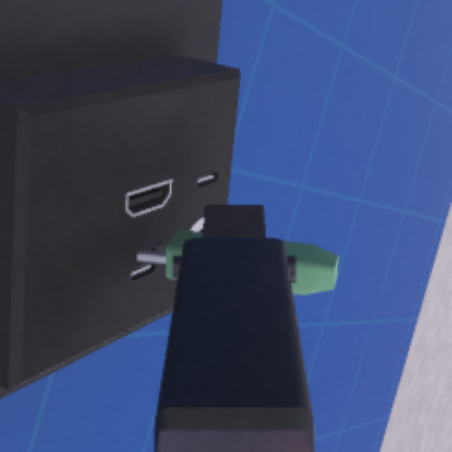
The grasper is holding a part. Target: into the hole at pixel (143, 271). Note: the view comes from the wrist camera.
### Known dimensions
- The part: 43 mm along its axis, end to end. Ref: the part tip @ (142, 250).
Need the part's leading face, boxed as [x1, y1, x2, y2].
[136, 239, 148, 260]
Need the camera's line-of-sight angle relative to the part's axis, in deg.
72.8
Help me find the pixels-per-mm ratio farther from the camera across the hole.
2.5
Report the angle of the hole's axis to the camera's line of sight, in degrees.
54.8
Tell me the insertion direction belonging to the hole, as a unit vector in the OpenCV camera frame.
[-0.81, -0.23, 0.54]
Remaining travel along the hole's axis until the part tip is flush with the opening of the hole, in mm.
3 mm
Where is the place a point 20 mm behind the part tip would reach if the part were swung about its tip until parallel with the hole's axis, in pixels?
(214, 278)
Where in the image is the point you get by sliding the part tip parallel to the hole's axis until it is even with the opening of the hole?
(132, 246)
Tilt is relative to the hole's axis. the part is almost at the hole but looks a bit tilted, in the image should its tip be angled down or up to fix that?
its tip should be angled up.
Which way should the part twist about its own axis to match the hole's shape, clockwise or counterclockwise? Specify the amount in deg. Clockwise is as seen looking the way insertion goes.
2.7° clockwise
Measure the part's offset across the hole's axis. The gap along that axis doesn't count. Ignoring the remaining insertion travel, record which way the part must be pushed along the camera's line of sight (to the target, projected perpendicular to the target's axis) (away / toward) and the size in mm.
Away, 8 mm
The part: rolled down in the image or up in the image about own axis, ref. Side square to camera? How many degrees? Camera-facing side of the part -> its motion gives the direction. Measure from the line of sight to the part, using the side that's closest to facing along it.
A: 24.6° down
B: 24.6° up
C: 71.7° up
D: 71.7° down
A
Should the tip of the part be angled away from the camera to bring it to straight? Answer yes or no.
yes
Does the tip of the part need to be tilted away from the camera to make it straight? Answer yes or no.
yes
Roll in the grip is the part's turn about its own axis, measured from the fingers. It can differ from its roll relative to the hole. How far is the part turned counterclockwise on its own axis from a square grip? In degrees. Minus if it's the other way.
-7.3
